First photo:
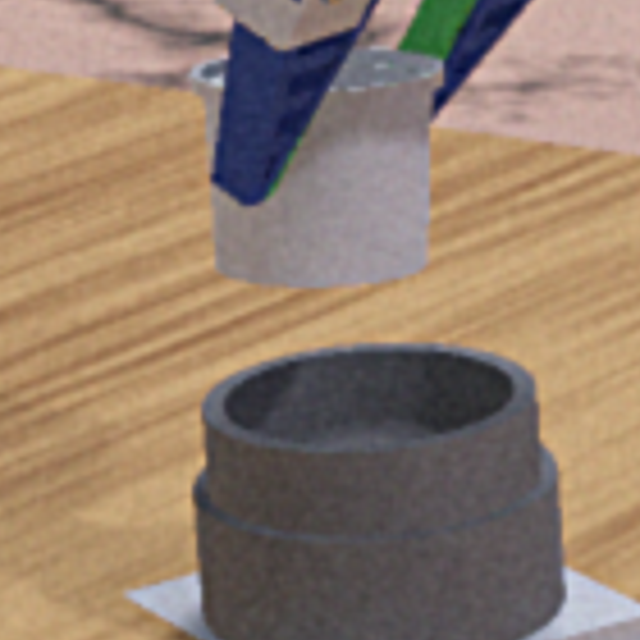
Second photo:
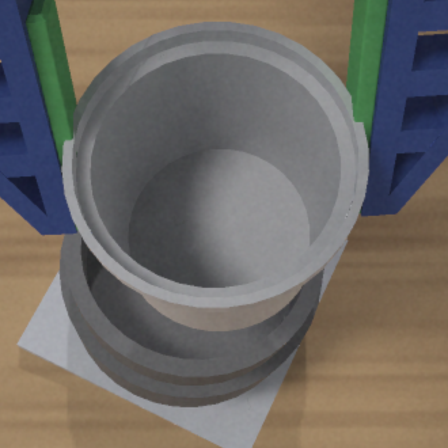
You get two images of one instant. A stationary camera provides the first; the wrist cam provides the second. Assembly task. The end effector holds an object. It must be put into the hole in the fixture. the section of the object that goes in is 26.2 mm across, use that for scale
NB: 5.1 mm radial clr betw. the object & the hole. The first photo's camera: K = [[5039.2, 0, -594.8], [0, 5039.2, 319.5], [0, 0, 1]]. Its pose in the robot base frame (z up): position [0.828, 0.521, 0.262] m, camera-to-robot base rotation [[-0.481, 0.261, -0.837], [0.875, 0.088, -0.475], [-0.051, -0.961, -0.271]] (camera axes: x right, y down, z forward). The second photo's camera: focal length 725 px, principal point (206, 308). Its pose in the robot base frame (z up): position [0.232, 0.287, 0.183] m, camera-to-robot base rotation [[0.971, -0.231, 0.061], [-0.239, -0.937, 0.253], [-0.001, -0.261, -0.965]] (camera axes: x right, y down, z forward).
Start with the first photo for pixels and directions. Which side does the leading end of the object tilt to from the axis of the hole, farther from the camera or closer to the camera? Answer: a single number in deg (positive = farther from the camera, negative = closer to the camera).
-5
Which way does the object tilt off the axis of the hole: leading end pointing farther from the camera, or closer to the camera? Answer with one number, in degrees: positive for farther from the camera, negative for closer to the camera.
-5
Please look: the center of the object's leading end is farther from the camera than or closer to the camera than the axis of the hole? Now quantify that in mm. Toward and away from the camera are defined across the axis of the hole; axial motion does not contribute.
Farther, 0.6 mm
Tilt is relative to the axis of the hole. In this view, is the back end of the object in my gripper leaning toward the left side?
No
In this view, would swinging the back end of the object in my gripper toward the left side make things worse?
No
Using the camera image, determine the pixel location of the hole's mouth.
(368, 395)
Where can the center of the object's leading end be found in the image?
(321, 264)
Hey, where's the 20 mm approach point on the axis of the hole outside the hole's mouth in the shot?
(357, 245)
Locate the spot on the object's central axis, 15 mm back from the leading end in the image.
(318, 147)
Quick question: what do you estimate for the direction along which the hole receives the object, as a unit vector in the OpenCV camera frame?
[0.13, 0.95, 0.30]
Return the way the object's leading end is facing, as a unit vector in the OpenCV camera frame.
[0.06, 0.97, 0.22]
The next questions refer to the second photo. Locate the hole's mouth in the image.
(196, 246)
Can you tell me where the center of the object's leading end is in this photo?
(218, 235)
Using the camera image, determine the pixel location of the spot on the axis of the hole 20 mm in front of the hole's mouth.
(204, 199)
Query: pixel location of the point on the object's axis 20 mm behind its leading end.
(215, 177)
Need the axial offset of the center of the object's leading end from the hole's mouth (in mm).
17.7 mm
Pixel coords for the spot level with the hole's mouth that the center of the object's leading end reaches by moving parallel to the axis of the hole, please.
(209, 271)
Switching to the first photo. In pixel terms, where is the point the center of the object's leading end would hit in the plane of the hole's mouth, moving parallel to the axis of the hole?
(331, 396)
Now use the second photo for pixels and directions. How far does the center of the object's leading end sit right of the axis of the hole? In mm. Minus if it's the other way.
2.9
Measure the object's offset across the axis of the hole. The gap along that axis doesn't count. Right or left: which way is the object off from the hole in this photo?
It's off to the right.
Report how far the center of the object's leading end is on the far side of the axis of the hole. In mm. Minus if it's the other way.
-3.6
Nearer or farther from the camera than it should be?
nearer
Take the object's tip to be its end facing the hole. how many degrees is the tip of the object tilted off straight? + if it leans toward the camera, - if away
-2°
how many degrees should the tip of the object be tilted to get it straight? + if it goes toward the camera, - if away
+2°
